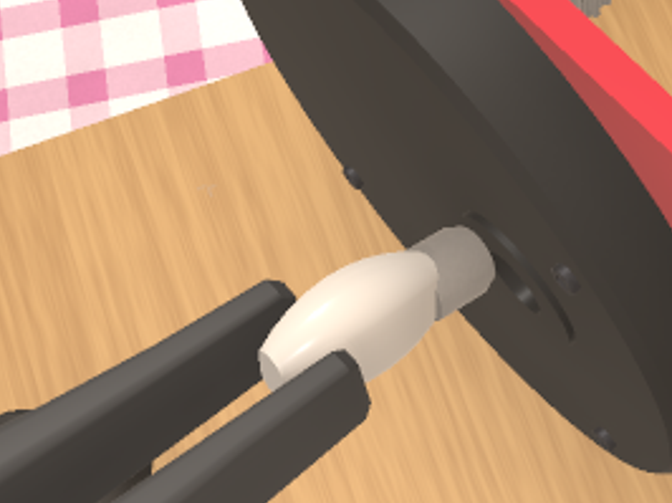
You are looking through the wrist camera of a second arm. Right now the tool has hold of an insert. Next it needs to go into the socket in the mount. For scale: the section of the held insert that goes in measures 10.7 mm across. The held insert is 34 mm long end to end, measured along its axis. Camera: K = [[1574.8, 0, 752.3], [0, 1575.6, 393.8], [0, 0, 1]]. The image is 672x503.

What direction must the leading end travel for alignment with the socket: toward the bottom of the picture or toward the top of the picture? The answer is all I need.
down

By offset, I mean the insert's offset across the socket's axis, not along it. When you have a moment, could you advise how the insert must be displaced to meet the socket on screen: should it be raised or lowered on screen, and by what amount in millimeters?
Lowered, 7 mm

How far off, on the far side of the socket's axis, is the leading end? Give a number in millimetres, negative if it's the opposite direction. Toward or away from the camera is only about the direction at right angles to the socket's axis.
2

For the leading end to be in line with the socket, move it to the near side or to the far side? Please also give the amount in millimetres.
near side, 2 mm

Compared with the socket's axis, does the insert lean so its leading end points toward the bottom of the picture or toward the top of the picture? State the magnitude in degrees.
down, 6°

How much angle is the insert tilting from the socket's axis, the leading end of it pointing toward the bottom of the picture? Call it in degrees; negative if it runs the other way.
6

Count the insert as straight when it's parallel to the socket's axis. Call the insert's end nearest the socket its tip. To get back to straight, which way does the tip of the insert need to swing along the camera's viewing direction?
Toward the camera

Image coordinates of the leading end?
(475, 253)

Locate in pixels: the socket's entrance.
(514, 282)

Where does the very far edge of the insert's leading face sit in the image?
(466, 260)

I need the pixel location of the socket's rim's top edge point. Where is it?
(488, 251)

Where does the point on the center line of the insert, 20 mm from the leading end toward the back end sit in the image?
(360, 323)

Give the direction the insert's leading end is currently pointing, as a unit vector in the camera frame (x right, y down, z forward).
[0.71, -0.52, 0.48]

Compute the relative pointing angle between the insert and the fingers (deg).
9°

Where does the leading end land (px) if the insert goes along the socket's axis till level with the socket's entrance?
(482, 248)

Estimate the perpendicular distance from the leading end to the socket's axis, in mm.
7 mm
